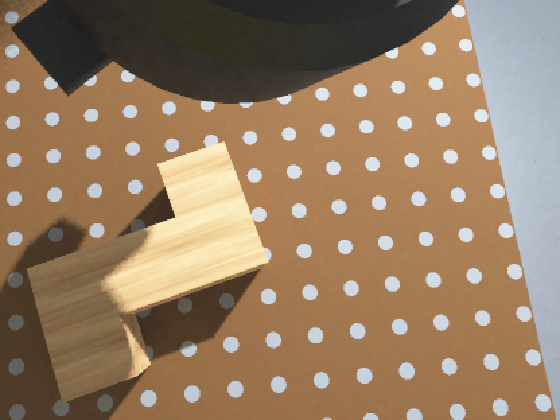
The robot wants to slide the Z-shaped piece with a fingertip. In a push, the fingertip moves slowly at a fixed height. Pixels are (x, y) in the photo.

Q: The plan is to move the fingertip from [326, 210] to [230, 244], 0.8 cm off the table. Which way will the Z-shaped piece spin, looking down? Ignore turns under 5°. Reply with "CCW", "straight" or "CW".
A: straight
